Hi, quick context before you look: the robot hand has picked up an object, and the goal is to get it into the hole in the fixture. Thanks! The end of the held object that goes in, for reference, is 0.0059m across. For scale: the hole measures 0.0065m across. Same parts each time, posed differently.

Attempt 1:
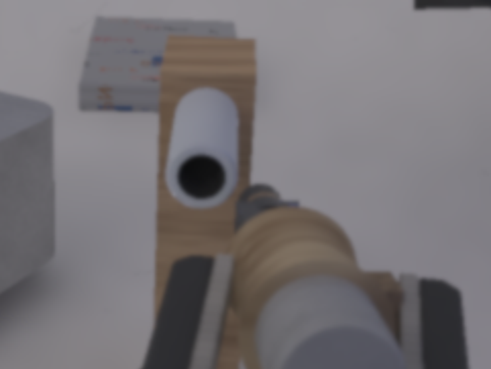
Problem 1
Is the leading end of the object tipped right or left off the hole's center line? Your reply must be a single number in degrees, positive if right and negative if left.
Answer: -6
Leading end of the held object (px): (259, 204)
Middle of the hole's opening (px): (201, 177)
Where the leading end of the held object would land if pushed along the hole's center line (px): (259, 202)

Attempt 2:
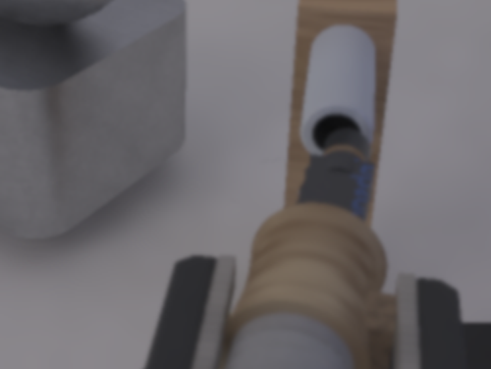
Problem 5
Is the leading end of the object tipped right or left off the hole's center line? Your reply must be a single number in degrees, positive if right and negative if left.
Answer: 6
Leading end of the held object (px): (348, 148)
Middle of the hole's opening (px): (336, 134)
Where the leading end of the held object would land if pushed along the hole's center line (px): (348, 144)
